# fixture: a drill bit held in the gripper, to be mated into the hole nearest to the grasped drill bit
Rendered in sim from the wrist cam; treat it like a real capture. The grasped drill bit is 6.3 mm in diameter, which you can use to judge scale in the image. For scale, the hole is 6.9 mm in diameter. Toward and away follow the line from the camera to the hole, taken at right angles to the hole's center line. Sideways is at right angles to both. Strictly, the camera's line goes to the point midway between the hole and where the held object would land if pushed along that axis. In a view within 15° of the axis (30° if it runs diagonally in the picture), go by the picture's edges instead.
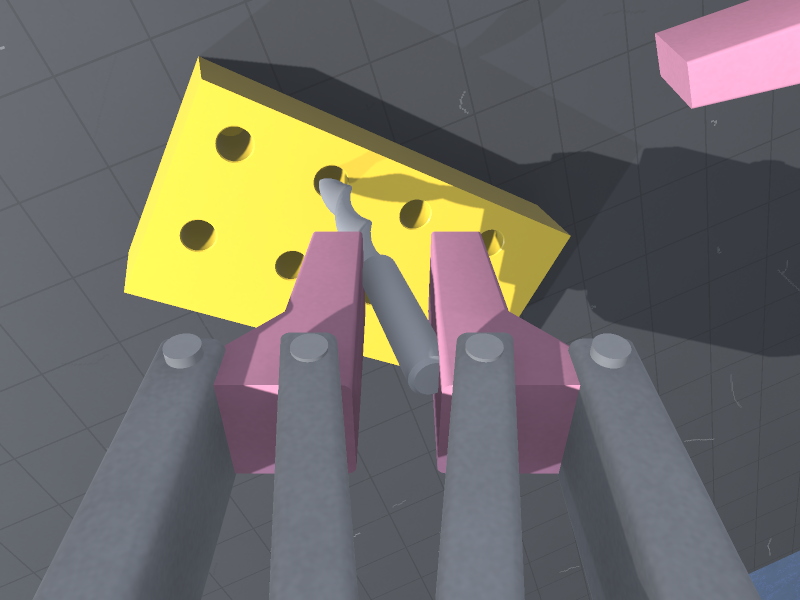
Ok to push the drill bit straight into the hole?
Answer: Yes. It's lined up and straight, so slide it straight in.
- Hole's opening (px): (331,182)
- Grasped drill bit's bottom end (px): (333,185)
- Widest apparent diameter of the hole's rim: 34 px
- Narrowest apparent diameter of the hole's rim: 31 px
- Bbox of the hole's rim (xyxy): [314, 165, 347, 197]
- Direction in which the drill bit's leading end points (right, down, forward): [-0.28, -0.54, 0.80]
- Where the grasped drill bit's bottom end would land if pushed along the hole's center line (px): (331,182)
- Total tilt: 1°
